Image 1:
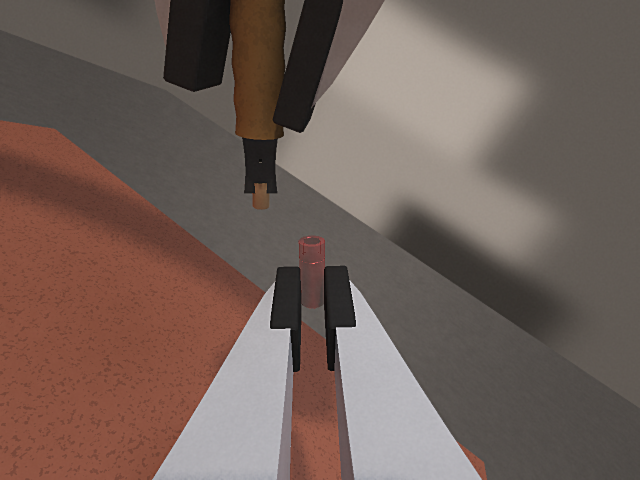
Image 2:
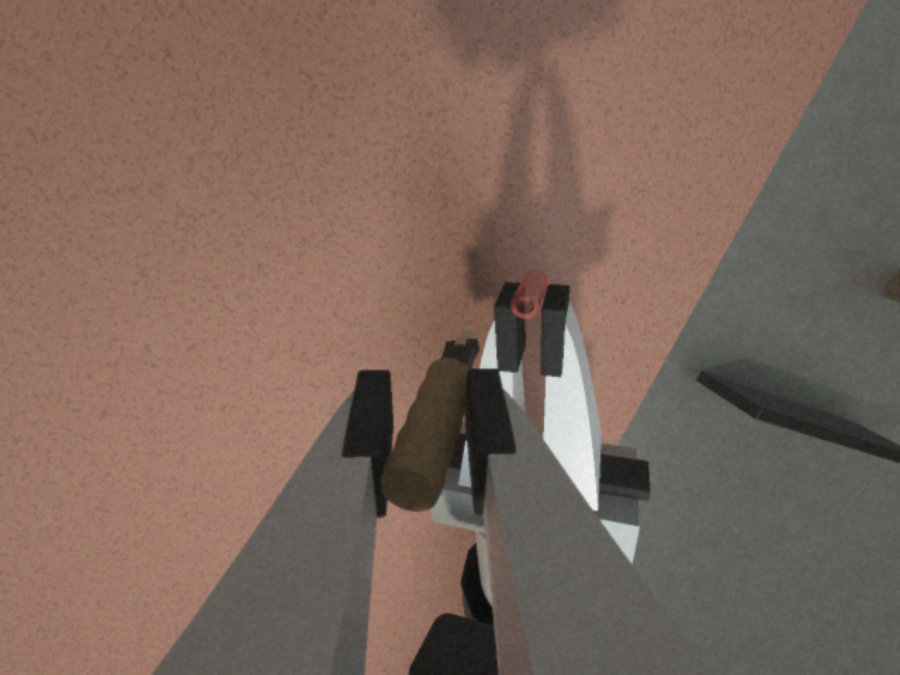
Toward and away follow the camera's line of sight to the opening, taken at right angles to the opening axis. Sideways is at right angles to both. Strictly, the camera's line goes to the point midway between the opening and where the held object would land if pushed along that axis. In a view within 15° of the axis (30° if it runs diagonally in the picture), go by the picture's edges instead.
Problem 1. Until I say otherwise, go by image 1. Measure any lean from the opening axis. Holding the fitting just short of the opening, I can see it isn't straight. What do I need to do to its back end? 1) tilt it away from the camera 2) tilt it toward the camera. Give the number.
1
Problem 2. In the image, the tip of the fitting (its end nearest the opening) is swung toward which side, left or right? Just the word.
left
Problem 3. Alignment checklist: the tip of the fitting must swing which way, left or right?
right
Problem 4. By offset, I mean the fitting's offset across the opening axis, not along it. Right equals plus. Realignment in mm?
15.2 mm
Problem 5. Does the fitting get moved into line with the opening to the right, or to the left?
right
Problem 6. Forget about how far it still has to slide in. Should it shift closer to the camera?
No
